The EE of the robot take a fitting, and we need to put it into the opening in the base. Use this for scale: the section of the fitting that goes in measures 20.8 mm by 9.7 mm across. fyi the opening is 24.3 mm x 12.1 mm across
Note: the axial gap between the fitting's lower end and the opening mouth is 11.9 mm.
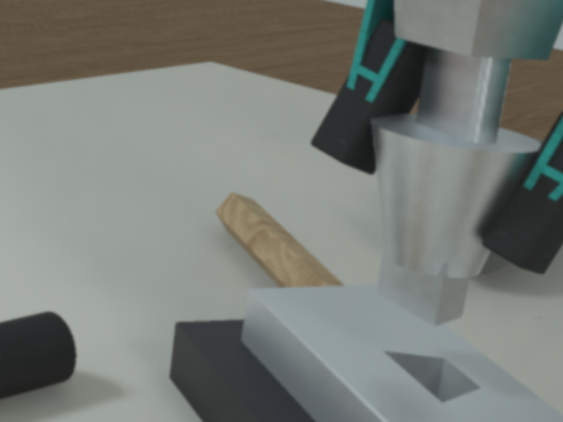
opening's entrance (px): (437, 374)
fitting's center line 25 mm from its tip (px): (444, 191)
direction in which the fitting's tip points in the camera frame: [-0.10, 0.95, 0.29]
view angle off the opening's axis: 67°
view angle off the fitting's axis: 73°
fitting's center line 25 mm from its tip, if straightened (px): (445, 193)
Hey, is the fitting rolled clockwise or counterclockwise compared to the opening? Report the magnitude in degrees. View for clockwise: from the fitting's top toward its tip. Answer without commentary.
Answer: counterclockwise, 4°
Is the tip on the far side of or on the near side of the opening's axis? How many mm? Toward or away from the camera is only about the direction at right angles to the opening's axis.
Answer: far side, 4.1 mm
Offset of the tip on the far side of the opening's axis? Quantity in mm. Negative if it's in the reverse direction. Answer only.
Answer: +4.1
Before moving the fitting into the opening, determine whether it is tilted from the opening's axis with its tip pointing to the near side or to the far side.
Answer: near side
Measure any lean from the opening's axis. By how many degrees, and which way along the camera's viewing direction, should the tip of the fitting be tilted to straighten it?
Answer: 3° away from the camera
